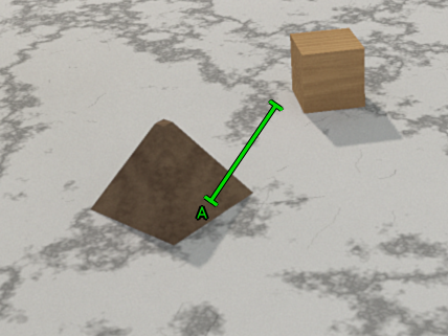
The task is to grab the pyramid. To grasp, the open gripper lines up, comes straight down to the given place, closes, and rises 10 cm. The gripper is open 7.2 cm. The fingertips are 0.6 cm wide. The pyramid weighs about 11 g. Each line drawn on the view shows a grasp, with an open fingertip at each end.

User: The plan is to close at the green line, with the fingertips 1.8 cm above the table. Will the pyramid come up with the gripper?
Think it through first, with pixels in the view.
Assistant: Open fingertips: (210, 200) and (275, 105)
Way in: clear.
Between the pads: nothing. They close 1.0 cm to the side of it.
Answer: No
